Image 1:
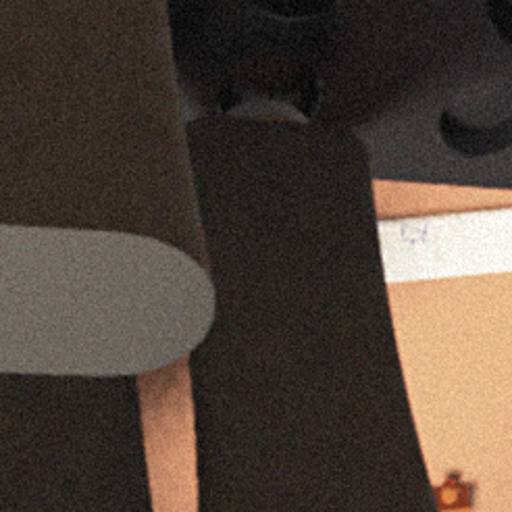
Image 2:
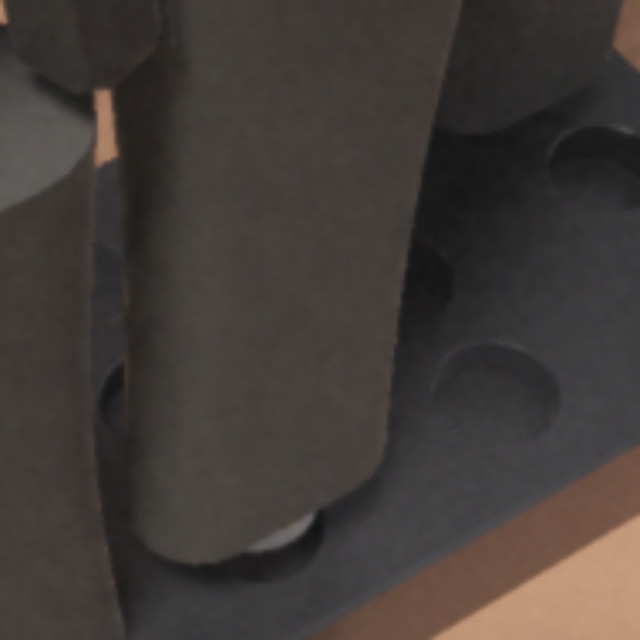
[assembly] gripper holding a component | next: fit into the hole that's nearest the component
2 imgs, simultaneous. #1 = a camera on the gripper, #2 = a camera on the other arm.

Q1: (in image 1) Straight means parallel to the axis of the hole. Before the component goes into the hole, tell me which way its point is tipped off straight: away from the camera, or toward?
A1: Away
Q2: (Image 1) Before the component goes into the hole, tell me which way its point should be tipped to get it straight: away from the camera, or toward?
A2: Toward
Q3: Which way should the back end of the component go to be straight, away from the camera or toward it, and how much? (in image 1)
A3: Away from the camera, 2 degrees.
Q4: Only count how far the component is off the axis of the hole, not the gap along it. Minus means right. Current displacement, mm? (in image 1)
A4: 1.9 mm
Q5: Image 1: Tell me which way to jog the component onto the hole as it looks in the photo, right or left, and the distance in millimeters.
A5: Right, 1.9 millimeters
